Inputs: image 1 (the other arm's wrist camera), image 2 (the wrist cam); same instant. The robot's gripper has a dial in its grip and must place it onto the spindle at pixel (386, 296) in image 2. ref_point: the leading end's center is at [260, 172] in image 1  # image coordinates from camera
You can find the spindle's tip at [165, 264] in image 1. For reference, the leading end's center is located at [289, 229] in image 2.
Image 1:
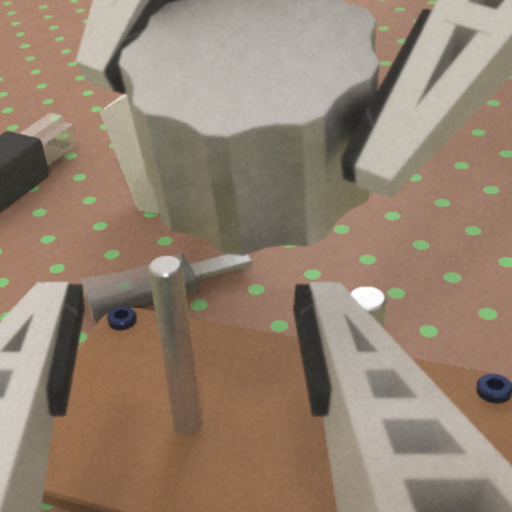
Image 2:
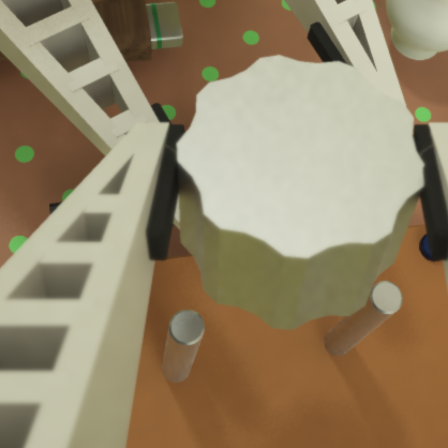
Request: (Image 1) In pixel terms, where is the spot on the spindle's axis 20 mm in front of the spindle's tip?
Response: [149, 152]

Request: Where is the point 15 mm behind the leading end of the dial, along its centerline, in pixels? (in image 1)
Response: [250, 74]

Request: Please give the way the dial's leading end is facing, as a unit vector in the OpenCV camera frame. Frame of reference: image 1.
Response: [0.14, 0.62, 0.77]

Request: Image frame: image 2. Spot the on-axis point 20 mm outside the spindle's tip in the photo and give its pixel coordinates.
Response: [425, 261]

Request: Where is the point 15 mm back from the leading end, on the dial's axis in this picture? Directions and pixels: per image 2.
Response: [300, 164]

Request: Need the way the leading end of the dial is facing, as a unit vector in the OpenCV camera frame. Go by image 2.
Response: [-0.09, 0.60, 0.80]

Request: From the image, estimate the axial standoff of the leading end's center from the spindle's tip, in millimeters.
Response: 22.6 mm

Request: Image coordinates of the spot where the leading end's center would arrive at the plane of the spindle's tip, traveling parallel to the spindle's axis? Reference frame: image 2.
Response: [265, 274]

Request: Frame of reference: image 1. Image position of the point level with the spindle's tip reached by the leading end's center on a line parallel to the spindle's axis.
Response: [266, 308]

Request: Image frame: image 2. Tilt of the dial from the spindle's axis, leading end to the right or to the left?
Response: Right

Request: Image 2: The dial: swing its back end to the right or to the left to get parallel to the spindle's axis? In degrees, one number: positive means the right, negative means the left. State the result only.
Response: 4

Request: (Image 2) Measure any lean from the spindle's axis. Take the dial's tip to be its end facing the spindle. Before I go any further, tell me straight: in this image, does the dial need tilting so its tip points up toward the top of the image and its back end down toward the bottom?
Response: Yes

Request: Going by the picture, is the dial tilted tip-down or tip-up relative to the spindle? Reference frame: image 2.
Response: tip-down

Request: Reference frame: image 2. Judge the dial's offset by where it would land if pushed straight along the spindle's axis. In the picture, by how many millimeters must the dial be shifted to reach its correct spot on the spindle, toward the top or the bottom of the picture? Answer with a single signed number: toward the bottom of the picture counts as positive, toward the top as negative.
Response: +2.6 mm

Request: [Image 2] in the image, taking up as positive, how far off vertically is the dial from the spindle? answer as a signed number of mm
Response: +2.6 mm

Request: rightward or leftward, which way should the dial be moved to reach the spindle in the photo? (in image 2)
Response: rightward

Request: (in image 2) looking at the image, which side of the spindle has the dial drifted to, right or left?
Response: left

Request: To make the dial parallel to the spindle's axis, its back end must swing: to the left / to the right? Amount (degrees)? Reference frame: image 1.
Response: Right, 3°

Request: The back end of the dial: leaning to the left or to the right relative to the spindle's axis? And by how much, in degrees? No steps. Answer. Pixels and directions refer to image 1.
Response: Left, 3°

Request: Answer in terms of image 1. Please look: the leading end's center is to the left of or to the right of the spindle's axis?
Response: Right

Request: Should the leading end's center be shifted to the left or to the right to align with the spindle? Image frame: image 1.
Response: Left
